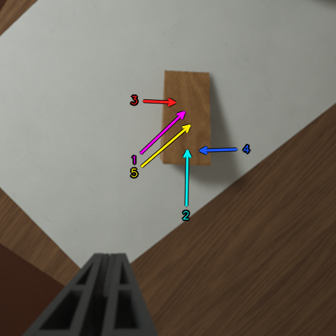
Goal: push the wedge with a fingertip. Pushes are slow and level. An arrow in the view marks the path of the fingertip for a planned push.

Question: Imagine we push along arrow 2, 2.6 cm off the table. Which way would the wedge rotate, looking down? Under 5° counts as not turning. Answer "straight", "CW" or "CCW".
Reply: straight

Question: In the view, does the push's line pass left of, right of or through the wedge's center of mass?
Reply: Through it

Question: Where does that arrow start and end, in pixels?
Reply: From (186, 205) to (187, 151)
